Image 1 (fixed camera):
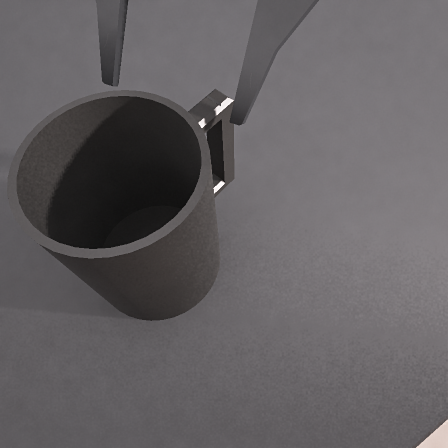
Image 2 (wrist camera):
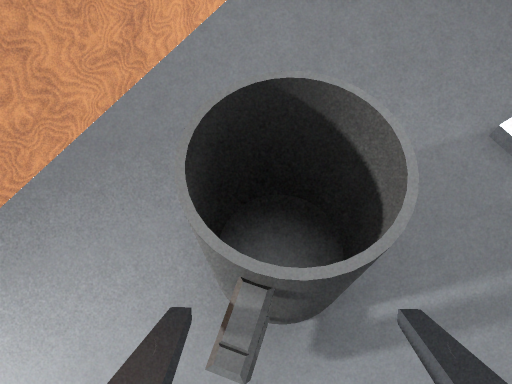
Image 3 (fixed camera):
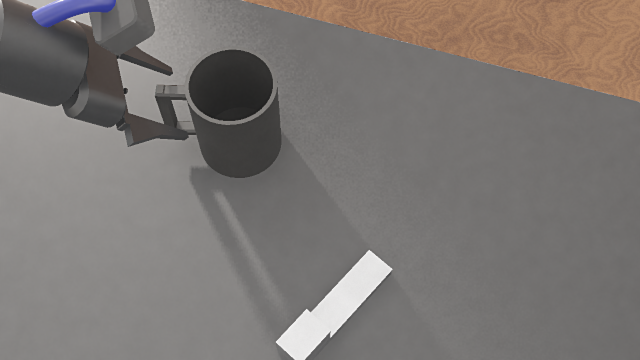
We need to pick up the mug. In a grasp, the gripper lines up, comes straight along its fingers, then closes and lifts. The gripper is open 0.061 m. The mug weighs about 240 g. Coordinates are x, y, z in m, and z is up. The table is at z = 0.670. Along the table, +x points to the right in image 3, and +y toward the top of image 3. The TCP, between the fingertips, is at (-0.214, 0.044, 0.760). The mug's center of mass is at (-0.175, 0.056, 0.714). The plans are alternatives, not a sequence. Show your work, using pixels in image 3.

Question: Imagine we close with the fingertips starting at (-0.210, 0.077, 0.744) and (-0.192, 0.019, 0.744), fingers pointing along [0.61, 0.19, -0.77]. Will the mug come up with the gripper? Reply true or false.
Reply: Open fingertips: (188, 80) and (204, 137)
Their height above the table: 0.074 m
Way in: clear.
The fingers overlap it by 0.021 m from their tips.
Width at the pads: 0.044 m
Once gripped, the pads press on it head-on.
Weight: about 240 g
Center of mass: (230, 118)
The pads can hold that.
Answer: true

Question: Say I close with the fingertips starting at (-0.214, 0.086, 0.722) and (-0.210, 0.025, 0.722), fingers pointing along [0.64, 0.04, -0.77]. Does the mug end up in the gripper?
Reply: Open fingertips: (188, 85) and (187, 143)
Their height above the table: 0.052 m
Way in: clear.
The fingers overlap it by 0.039 m from their tips.
Width at the pads: 0.011 m
Once gripped, the pads press on it head-on.
Weight: about 240 g
Center of mass: (230, 118)
The pads can hold that.
Answer: Yes

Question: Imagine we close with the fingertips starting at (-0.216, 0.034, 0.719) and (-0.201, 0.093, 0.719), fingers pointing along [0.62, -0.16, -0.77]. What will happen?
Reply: Open fingertips: (182, 136) and (203, 81)
Their height above the table: 0.049 m
Way in: clear.
The fingers overlap it by 0.042 m from their tips.
Width at the pads: 0.012 m
Once gripped, the pads press on it head-on.
Weight: about 240 g
Center of mass: (230, 118)
The pads can hold that.
Answer: It's held firmly, and lifts cleanly.

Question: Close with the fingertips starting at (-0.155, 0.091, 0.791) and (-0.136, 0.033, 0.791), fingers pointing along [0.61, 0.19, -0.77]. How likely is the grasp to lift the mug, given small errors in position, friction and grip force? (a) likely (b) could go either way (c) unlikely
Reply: Open fingertips: (247, 37) and (266, 95)
Their height above the table: 0.121 m
Way in: clear.
Between the pads: nothing. They close 0.024 m short of it.
Answer: c

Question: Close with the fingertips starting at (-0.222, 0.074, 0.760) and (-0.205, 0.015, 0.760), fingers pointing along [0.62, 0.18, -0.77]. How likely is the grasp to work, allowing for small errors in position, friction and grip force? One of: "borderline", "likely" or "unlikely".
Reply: Open fingertips: (171, 74) and (186, 133)
Their height above the table: 0.090 m
Way in: clear.
The fingers overlap it by 0.002 m from their tips.
They meet a corner or a slope.
That's too steep for friction to hold.
Answer: unlikely

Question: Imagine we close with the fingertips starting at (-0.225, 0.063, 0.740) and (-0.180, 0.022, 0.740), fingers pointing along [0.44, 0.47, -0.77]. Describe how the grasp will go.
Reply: Open fingertips: (171, 97) and (218, 138)
Their height above the table: 0.070 m
Way in: a finger hits the mug at (154, 96).
Answer: A finger hits the mug on the way in.

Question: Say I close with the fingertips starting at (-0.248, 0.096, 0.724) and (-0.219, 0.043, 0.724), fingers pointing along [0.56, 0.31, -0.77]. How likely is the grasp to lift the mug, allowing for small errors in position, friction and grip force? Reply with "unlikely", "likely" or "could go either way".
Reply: Open fingertips: (152, 75) and (179, 125)
Their height above the table: 0.054 m
Way in: clear.
The fingers overlap it by 0.017 m from their tips.
Width at the pads: 0.014 m
Once gripped, the pads press on it head-on.
Weight: about 240 g
Center of mass: (230, 118)
The pads can hold that.
Answer: likely
